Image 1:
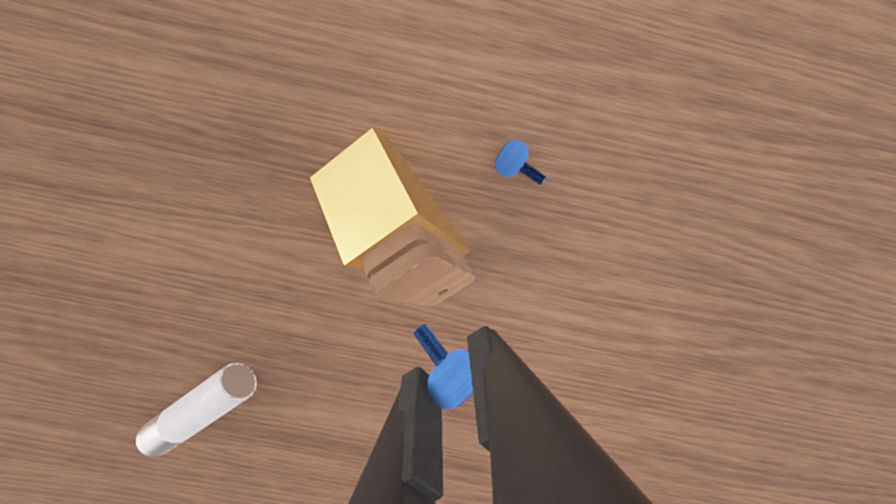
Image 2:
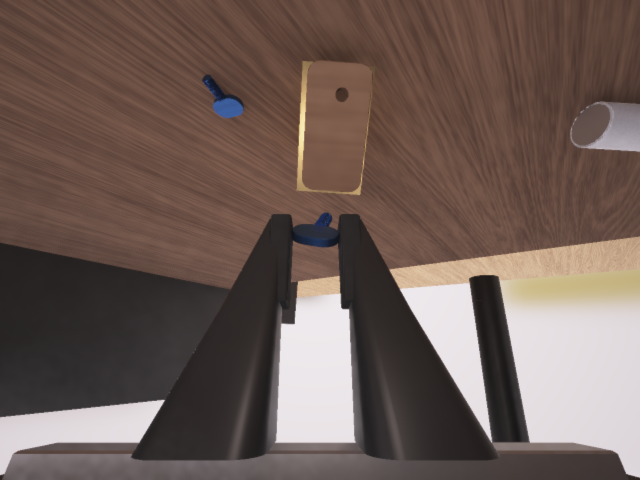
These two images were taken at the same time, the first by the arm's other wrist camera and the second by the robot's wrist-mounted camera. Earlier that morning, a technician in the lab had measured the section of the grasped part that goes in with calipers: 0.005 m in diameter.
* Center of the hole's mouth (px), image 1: (442, 292)
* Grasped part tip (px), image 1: (420, 329)
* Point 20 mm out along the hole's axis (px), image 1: (463, 332)
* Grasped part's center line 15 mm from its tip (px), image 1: (450, 370)
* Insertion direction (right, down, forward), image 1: [-0.44, -0.81, 0.38]
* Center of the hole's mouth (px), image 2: (341, 94)
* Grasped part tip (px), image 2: (326, 218)
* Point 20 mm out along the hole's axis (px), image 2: (347, 83)
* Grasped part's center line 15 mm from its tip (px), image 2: (317, 232)
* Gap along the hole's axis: 21.2 mm
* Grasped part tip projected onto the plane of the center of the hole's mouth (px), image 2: (324, 207)
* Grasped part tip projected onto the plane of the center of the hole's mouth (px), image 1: (393, 269)
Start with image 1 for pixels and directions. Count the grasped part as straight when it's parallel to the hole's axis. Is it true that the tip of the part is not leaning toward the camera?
Yes
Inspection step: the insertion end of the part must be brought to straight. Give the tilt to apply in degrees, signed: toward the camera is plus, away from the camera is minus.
11.2°
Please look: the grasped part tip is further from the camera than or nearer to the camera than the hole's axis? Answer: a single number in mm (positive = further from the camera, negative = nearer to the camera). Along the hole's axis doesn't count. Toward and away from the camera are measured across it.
-46.2
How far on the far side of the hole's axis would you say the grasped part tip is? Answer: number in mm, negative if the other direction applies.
-46.2
